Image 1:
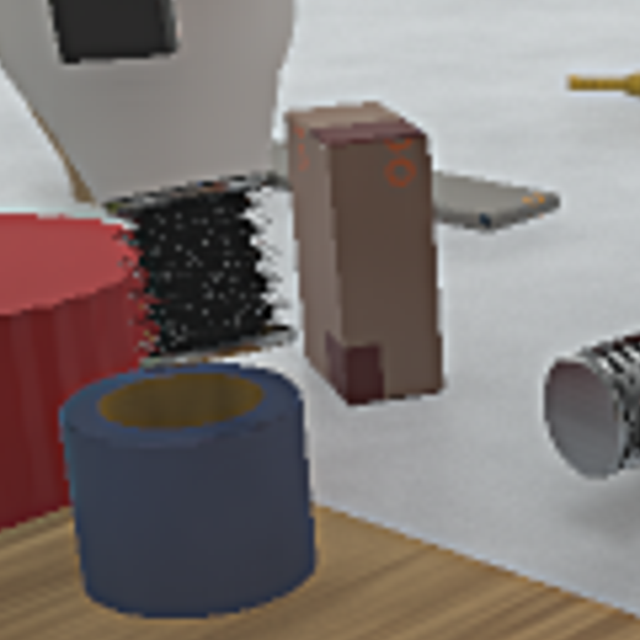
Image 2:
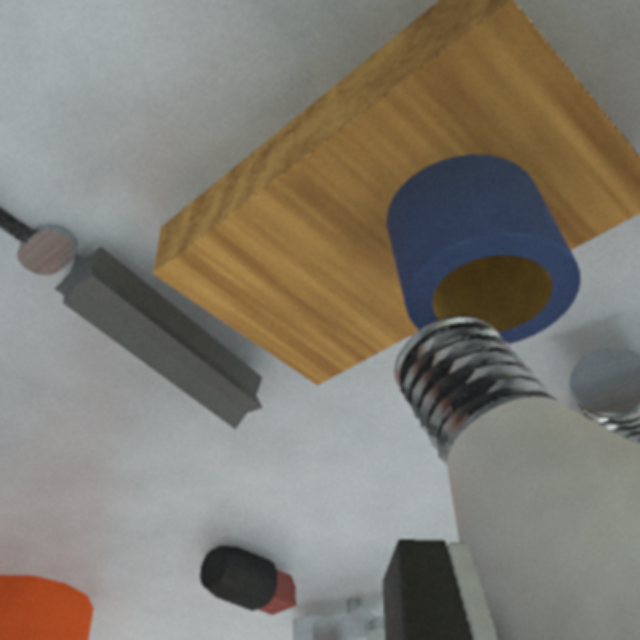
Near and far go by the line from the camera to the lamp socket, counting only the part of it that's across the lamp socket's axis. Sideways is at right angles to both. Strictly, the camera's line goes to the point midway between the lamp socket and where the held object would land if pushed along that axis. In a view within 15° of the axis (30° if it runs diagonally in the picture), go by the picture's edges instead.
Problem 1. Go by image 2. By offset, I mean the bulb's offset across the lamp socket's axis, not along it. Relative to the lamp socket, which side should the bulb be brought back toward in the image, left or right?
Right

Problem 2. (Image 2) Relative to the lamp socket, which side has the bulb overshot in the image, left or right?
Left

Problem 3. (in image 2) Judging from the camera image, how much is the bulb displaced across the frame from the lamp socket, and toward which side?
9.1 mm toward the left

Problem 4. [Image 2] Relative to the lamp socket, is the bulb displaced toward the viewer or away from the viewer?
Away from the viewer

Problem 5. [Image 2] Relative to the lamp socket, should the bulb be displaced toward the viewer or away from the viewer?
Toward the viewer

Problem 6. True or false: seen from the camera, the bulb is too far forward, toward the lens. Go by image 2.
False

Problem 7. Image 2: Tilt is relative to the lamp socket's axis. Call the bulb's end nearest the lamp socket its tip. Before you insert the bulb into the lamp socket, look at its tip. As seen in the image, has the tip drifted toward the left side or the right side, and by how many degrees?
The left side, 17 degrees

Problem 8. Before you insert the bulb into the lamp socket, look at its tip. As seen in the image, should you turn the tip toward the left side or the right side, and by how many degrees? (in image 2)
The right side, 17 degrees

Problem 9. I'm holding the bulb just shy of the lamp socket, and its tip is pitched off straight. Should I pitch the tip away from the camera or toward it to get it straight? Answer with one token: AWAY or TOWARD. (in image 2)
TOWARD

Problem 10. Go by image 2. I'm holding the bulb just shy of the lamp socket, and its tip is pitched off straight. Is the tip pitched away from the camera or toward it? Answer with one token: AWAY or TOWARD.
AWAY

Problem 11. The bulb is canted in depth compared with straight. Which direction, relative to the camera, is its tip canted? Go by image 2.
Away from the camera
